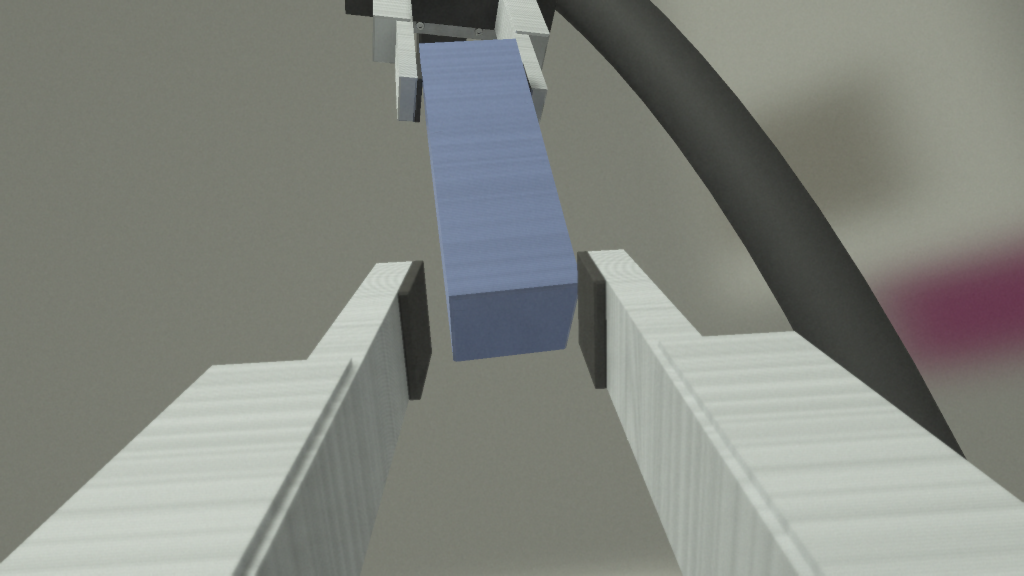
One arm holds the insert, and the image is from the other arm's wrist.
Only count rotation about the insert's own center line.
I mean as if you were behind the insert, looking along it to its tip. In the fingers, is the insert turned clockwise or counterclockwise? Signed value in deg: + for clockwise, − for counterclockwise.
8.5
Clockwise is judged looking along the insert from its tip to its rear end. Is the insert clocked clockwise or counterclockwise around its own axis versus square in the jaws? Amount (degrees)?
Counterclockwise, 8.5°
